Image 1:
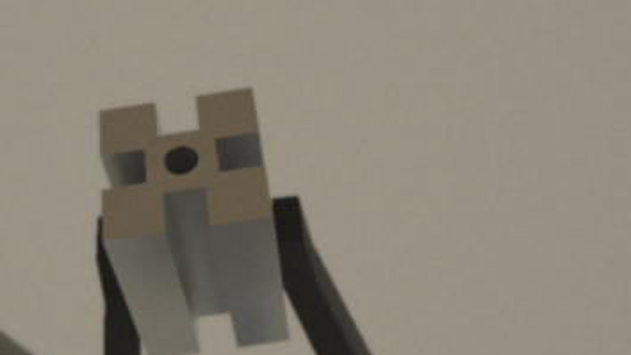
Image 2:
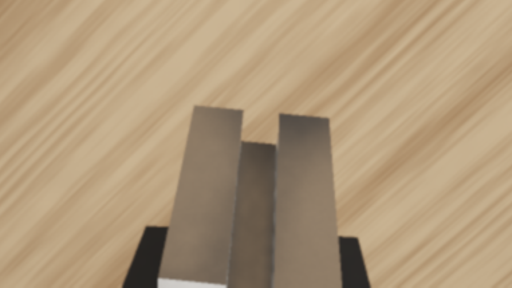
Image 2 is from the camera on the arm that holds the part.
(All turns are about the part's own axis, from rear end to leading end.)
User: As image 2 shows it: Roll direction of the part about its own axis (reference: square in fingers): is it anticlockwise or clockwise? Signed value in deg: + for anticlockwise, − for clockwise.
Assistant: -3
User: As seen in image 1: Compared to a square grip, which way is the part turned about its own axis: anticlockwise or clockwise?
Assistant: Anticlockwise
